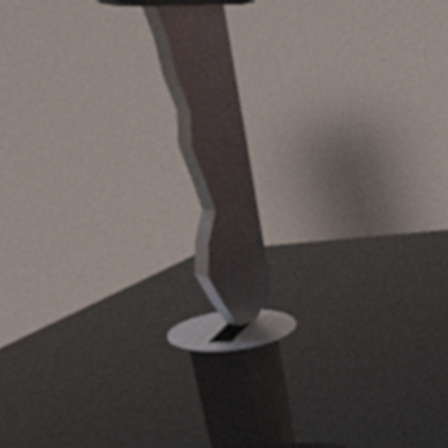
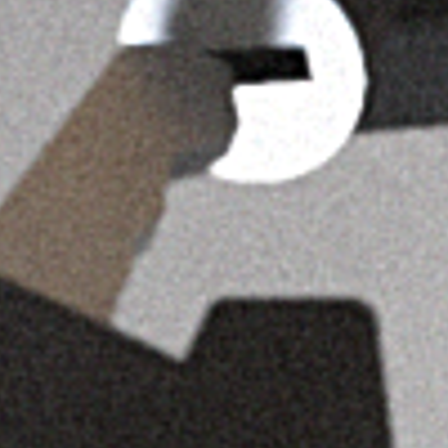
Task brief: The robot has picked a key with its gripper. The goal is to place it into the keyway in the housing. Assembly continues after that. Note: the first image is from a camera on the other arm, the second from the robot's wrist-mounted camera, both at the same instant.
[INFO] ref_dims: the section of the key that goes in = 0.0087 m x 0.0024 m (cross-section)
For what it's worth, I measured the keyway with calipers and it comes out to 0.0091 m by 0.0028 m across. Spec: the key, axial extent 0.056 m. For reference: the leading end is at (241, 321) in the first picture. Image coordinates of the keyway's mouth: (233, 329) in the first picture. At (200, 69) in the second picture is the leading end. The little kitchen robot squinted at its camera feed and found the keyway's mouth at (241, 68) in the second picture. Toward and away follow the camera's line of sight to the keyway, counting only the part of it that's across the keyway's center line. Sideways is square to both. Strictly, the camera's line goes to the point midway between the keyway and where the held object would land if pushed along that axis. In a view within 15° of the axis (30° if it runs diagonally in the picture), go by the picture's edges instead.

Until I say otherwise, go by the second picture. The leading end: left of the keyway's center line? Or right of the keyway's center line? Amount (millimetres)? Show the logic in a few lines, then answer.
Leading end at (200, 69), keyway at (241, 68)
Gap along the axis ≈ 0.2 mm
Pushed straight in, it lands at (201, 68)
Its miss has a component of 40.8 px left
Scale that way ≈ 16.06 px/mm
Offset = 40.8 / 16.06 = 2.5 mm
Answer: 2.5 mm left
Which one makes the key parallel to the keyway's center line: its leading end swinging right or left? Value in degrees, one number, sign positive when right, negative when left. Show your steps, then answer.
Leading end at (200, 69)
30 mm back along its center line: (54, 284)
If it were straight, that would be at (61, 284)
The difference has a component of 6.2 px left
At about 19.25 px/mm, that's 6.2 / 19.25 = 0.3 mm
Its tail end leans asin(0.3 / 30) = 1° that way, so its leading end points right
Answer: -1
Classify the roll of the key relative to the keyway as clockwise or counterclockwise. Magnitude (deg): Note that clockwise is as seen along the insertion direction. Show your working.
Across its leading end, its midline runs from (180, 60) to (220, 79)
Matched to the keyway, that would run from (179, 71) to (220, 68)
So it's rolled about 33° clockwise
Answer: 33° clockwise
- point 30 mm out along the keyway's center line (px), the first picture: (178, 51)
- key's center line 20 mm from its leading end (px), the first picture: (208, 147)
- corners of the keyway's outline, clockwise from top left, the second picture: (164, 52), (309, 41), (318, 84), (174, 95)
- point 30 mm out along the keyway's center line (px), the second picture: (110, 282)
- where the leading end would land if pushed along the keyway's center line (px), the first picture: (241, 322)
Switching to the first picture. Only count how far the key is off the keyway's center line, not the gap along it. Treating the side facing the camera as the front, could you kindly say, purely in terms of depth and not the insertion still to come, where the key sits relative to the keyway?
Behind it
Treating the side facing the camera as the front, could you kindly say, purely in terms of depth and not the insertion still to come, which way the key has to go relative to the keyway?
Toward the front
